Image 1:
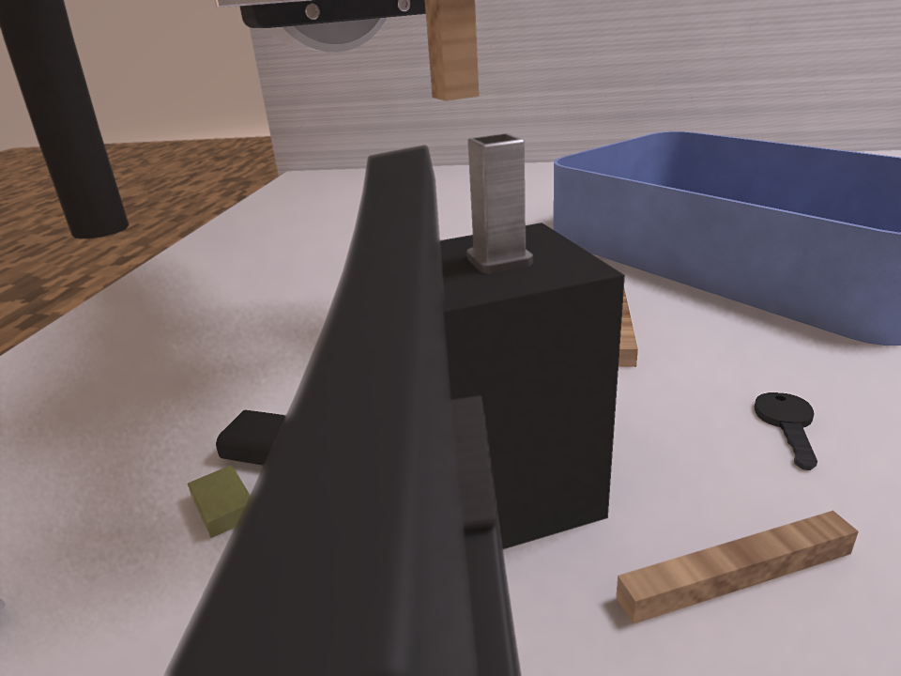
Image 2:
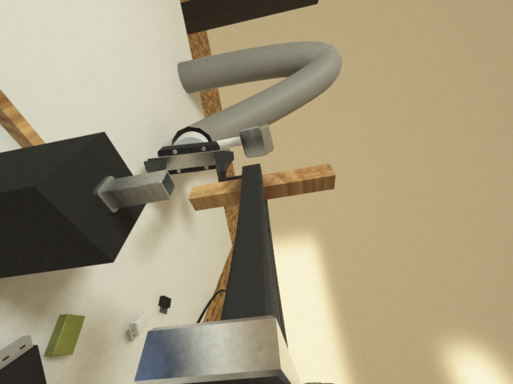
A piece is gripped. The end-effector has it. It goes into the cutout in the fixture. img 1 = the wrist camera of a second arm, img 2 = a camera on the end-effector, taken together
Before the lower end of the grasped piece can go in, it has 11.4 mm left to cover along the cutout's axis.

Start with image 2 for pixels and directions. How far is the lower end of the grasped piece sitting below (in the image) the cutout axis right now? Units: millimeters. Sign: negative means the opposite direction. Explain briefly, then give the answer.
Tip at (193,198), cutout at (168,184)
Gap along the axis ≈ 11.4 mm
Pushed straight in, it lands at (174,202)
Its miss has a component of 18.3 px down in the image
Scale that way ≈ 1.81 px/mm
Offset = 18.3 / 1.81 = 10.1 mm
Final answer: 10.1
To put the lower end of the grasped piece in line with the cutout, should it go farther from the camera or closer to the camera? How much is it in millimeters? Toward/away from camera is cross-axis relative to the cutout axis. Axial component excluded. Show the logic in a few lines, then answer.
Image 2: tip at (193,198), cutout at (168,184)
Image 1: tip at (455,97), cutout at (495,138)
Let g be the gap along the axis, d the offset away from image 2's camera, and s the offset downward in image 2
s ≈ 10.1 mm
In image 2 it looks 11.0 mm out along the axis: 0.89 g + 0.45 d - 0.02 s = 11.0
In image 1 it looks 11.3 mm out along the axis: 0.98 g - 0.18 d + 0.04 s = 11.3
Solving: g = 11.5 mm, d = 2.1 mm
Final answer: closer, 2.1 mm
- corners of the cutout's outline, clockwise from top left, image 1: (472,138), (505,133), (519,139), (485,144)
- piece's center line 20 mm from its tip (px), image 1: (450,13)
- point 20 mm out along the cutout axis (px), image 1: (492,59)
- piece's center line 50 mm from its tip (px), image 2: (283,184)
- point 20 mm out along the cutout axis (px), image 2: (203,178)
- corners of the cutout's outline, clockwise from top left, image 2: (167,172), (174,186), (170,196), (161,182)
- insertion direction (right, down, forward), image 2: [-0.98, 0.16, 0.09]
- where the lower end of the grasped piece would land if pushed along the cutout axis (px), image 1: (457,141)
